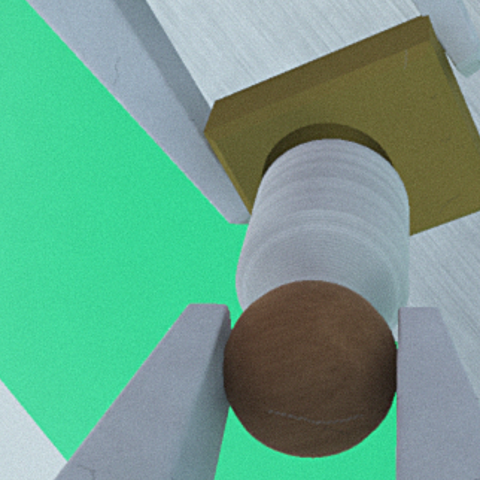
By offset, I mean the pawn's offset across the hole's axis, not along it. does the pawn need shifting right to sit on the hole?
no
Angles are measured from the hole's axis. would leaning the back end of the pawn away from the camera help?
yes
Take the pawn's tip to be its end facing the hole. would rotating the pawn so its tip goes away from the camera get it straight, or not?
no
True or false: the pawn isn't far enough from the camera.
True
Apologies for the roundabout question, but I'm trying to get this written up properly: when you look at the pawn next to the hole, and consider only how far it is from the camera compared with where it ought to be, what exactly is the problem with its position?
It's too close to the camera
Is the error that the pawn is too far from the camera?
No
